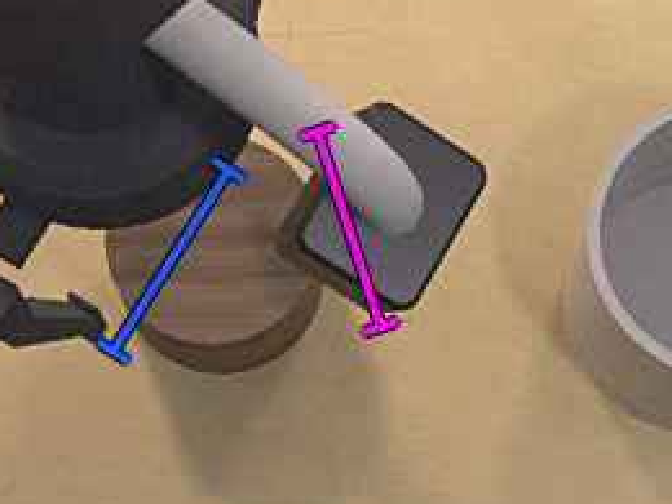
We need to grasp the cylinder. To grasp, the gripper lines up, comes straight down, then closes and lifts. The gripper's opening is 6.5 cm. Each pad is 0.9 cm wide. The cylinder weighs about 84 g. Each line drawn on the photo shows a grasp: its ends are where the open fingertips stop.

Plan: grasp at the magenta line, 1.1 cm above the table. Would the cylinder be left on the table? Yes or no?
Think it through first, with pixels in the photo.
Open fingertips: (317, 131) and (380, 327)
Way in: clear.
Between the pads: nothing. They close 0.5 cm to the side of it.
Answer: Yes
